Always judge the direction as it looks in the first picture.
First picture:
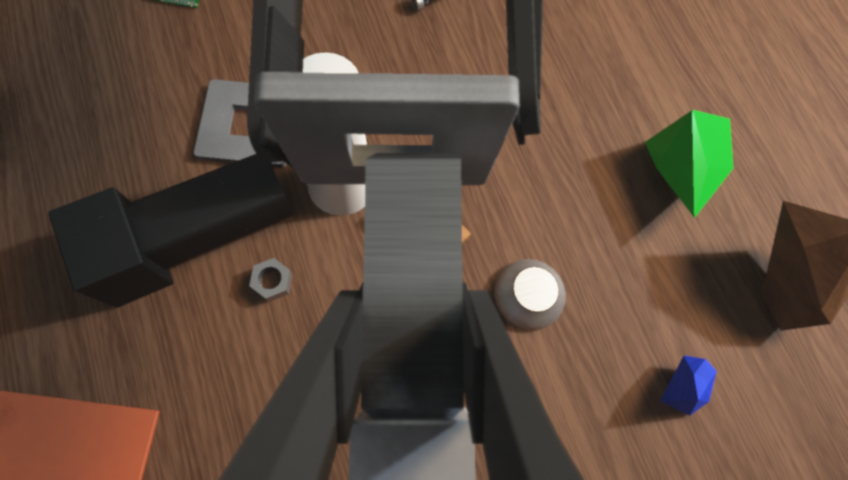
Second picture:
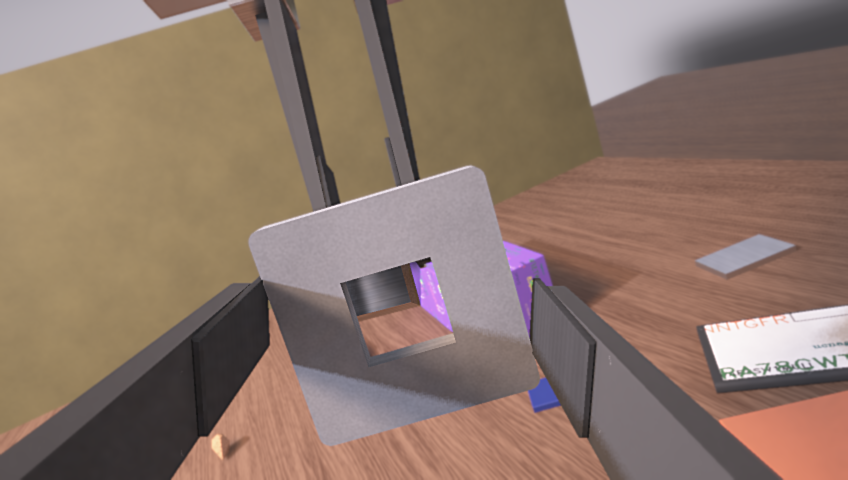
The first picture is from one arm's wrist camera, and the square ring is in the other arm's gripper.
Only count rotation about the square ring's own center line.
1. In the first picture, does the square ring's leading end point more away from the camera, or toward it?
Toward
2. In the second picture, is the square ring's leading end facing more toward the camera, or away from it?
Away
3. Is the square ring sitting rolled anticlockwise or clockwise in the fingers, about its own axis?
Clockwise
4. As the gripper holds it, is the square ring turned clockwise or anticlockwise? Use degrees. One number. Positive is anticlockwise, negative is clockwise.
-17.4
